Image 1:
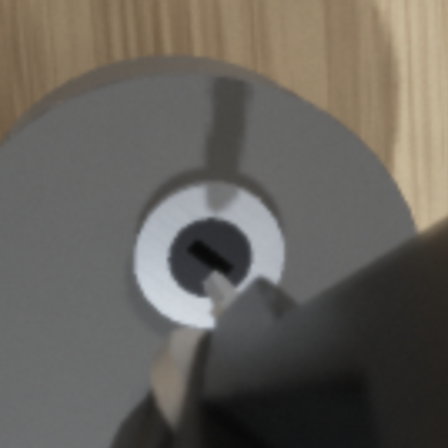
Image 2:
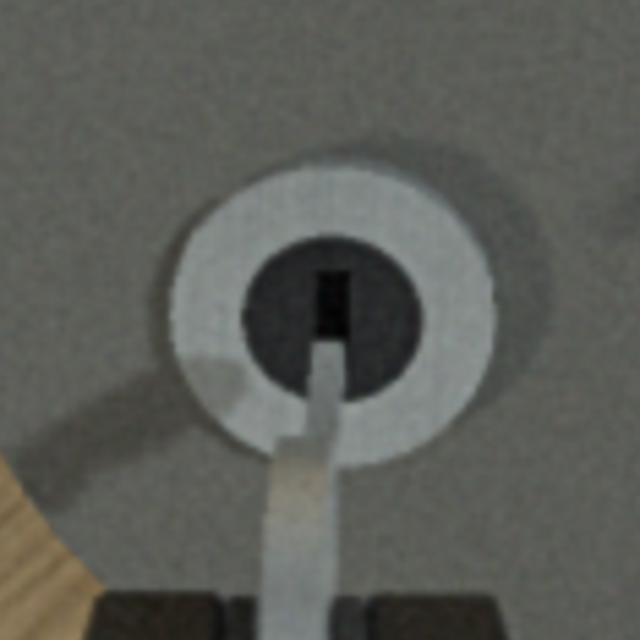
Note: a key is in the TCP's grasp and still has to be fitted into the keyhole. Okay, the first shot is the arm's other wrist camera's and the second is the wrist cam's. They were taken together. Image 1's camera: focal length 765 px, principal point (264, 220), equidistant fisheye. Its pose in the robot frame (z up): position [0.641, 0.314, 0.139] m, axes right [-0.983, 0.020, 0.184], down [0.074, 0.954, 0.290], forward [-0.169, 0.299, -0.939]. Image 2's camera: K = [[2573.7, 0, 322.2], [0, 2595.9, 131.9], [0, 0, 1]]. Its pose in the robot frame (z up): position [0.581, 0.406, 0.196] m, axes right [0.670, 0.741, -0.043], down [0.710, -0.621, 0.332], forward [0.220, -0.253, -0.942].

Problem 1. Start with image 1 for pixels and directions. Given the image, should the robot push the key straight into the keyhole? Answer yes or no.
Yes. It's lined up and straight, so push it straight in.
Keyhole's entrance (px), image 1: (210, 258)
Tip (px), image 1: (216, 279)
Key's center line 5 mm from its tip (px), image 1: (221, 292)
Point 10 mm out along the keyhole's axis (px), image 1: (218, 283)
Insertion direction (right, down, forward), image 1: [-0.18, -0.29, 0.94]
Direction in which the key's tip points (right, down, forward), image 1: [-0.18, -0.29, 0.94]
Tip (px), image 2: (329, 369)
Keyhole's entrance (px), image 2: (332, 320)
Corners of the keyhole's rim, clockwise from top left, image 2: (314, 270), (351, 271), (350, 369), (313, 368)
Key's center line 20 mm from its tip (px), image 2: (316, 511)
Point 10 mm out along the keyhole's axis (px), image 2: (326, 382)
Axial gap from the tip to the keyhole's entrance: 8.0 mm
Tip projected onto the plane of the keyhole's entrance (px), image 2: (334, 320)
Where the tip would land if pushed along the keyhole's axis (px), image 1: (209, 259)
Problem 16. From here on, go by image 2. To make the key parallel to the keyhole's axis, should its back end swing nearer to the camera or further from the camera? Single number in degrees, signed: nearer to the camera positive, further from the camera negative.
0
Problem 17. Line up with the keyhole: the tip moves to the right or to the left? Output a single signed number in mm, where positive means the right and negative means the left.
-0.1
